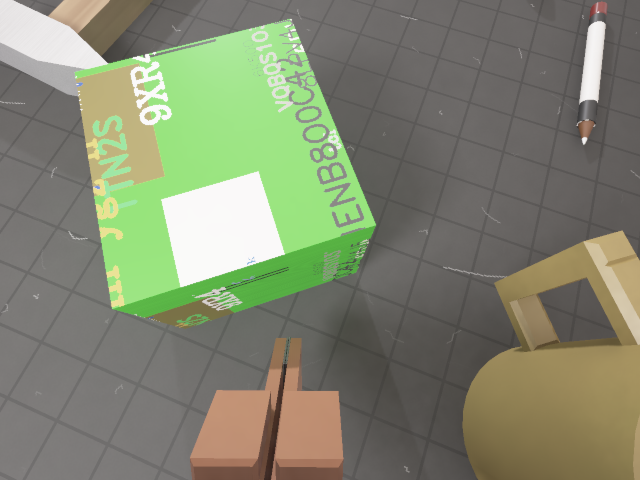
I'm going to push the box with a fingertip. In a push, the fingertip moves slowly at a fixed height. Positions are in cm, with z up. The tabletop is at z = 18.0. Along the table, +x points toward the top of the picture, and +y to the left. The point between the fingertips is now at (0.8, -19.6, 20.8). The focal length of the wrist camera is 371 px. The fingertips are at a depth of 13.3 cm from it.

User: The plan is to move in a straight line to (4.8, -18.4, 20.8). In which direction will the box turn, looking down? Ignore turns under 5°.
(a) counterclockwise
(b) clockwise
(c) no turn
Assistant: c

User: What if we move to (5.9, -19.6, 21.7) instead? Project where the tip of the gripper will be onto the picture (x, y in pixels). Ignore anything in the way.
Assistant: (291, 221)
